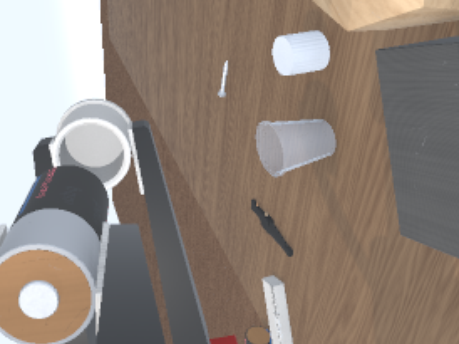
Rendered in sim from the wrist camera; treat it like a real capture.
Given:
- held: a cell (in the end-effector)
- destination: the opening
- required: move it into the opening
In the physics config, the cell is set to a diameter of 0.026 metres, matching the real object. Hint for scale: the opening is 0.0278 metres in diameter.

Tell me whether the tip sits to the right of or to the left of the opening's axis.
Left

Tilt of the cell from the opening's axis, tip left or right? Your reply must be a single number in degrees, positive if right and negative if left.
+1

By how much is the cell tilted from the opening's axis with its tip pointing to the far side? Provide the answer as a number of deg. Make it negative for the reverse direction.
+2

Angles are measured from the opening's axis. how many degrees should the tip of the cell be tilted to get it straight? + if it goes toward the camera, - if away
+2°

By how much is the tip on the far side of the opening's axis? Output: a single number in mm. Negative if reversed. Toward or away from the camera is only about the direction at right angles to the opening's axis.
-3.4

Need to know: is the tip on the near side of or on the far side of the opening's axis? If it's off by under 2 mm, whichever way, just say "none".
Near side

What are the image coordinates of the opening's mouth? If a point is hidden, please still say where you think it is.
(91, 156)

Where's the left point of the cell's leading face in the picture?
(29, 193)

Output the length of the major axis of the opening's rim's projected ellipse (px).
65

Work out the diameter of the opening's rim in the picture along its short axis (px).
61

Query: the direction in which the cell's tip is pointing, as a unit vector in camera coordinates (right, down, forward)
[-0.01, -0.19, 0.98]

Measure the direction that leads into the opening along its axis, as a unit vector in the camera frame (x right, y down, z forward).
[-0.02, -0.22, 0.97]

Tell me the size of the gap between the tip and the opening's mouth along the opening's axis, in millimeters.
51.3

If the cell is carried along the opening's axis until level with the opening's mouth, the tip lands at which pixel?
(83, 147)

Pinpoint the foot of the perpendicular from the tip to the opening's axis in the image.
(79, 214)
